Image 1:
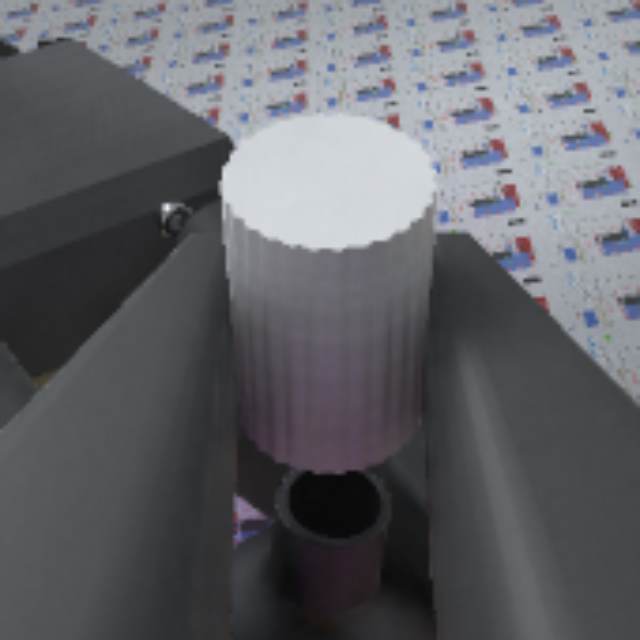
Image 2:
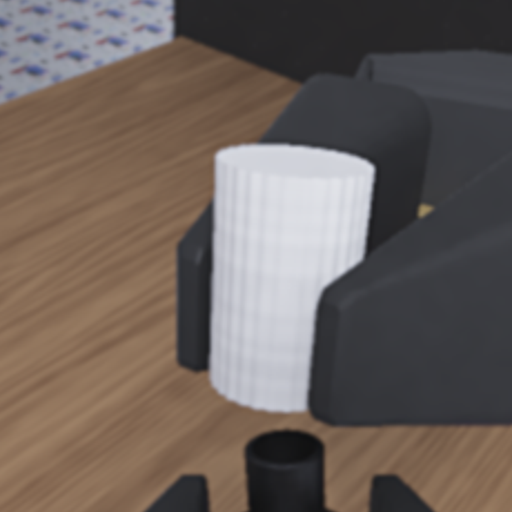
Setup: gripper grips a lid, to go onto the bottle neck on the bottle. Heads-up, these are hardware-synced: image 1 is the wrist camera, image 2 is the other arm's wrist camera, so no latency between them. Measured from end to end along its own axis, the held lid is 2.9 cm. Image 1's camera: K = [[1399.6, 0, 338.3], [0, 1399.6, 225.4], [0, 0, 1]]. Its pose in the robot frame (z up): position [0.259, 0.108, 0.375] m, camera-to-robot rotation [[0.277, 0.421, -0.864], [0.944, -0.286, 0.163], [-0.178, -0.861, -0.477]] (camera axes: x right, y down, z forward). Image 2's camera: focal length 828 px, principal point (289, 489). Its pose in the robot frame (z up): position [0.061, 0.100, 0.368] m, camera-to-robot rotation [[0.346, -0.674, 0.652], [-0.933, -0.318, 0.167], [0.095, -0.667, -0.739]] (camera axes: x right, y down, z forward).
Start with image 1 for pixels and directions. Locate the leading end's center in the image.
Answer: (330, 400)
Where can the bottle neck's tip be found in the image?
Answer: (334, 500)
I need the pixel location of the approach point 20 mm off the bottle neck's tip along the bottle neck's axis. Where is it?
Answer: (354, 361)
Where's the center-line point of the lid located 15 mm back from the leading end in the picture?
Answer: (329, 291)
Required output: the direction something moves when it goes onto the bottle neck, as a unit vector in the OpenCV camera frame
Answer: [-0.10, 0.78, 0.62]
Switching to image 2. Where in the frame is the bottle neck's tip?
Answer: (284, 446)
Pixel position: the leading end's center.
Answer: (278, 380)
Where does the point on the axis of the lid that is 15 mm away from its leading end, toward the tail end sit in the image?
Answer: (286, 273)
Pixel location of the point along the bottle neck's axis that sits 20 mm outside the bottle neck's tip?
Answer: (279, 316)
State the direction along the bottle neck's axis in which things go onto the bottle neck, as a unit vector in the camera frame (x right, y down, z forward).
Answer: [0.03, 0.86, 0.52]
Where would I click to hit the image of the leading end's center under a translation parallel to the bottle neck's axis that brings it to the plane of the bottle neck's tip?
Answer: (281, 456)
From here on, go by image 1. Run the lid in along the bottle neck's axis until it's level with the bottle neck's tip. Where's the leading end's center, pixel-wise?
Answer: (320, 480)
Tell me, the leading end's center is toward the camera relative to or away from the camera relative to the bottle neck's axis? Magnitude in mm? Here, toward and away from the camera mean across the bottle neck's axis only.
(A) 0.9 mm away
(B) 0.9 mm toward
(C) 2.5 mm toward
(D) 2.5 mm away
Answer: D
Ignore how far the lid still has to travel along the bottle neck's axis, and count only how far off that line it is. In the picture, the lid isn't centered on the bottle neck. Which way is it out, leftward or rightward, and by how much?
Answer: Leftward, 1.8 mm
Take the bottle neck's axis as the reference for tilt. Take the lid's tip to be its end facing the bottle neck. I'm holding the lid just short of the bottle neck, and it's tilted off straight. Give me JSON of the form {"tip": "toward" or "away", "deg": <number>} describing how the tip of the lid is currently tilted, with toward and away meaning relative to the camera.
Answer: {"tip": "away", "deg": 3.3}
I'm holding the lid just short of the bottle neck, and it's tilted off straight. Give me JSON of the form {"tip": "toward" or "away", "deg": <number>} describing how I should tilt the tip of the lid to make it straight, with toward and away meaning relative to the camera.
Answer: {"tip": "toward", "deg": 3.3}
